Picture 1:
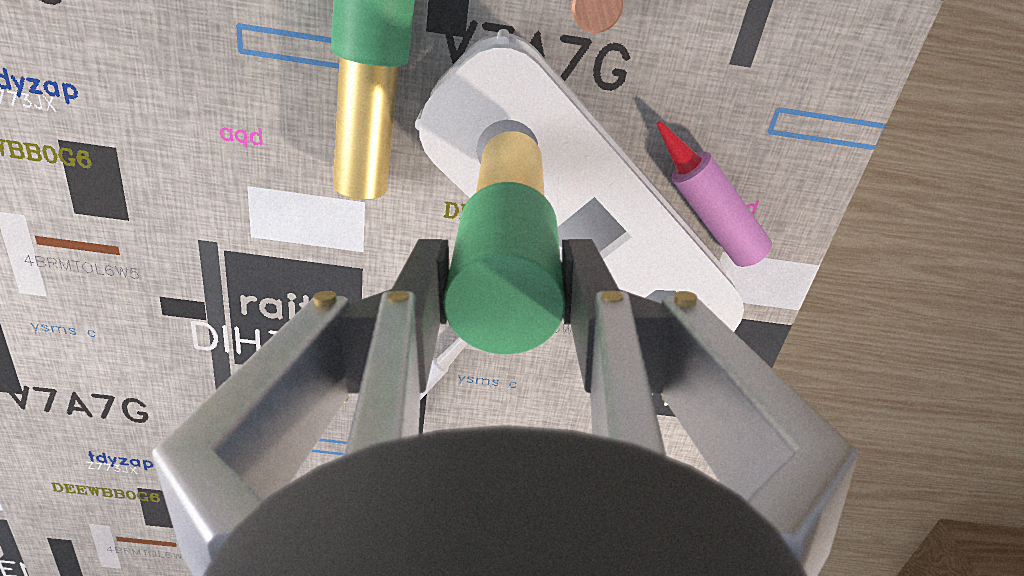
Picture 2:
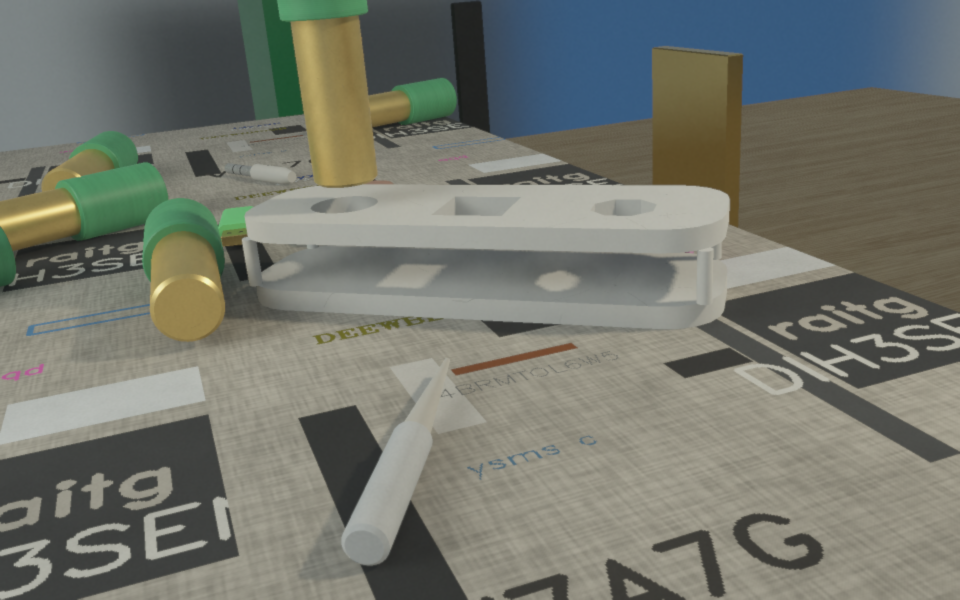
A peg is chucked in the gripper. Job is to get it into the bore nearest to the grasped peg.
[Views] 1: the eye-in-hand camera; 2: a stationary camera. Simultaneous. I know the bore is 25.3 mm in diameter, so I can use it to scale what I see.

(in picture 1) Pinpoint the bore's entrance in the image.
(507, 150)
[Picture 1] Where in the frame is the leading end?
(512, 159)
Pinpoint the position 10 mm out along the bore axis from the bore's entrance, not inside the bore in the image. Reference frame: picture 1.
(507, 158)
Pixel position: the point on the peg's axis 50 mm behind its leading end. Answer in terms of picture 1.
(509, 214)
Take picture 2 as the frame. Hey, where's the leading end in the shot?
(346, 180)
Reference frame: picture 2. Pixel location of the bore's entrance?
(344, 204)
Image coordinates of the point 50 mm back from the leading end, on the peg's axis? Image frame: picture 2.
(328, 43)
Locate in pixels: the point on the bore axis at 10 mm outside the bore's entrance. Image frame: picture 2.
(341, 178)
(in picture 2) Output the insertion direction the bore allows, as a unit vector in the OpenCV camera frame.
[0.07, 0.94, 0.35]
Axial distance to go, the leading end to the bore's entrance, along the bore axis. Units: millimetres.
9 mm
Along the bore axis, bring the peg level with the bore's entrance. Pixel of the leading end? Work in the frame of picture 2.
(349, 203)
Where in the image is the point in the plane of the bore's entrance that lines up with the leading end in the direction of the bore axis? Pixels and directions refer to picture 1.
(512, 152)
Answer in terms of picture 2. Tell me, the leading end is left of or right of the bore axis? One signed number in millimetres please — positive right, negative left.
+2
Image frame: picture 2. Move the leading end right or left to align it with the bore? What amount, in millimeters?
Left, 2 mm
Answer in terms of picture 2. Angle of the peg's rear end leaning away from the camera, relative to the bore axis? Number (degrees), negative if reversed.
-1.3
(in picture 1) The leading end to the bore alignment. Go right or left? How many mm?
Left, 2 mm
